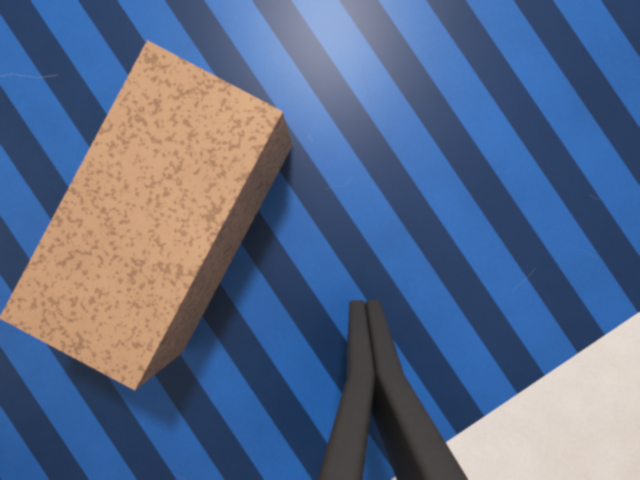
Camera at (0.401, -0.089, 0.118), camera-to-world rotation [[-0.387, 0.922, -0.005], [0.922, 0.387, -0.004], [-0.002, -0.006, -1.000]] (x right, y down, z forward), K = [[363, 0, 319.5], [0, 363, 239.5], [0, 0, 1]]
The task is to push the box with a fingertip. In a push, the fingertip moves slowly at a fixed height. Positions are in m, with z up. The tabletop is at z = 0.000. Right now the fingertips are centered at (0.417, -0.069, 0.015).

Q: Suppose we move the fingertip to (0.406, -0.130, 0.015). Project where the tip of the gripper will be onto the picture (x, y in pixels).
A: (182, 202)

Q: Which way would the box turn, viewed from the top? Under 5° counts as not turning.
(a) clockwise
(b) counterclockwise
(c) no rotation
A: b

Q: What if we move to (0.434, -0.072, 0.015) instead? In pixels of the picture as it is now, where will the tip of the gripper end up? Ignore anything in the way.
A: (331, 374)

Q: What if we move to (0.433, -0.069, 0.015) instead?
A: (341, 375)

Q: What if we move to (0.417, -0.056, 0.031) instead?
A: (422, 358)

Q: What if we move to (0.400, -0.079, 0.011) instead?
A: (353, 253)

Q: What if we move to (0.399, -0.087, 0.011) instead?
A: (328, 238)
